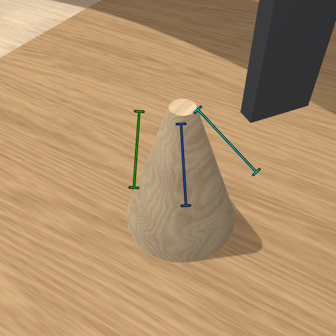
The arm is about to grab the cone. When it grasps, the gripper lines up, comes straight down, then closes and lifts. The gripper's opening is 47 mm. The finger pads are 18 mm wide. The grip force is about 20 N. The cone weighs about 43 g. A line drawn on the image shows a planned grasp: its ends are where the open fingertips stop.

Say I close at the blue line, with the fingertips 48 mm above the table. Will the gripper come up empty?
No
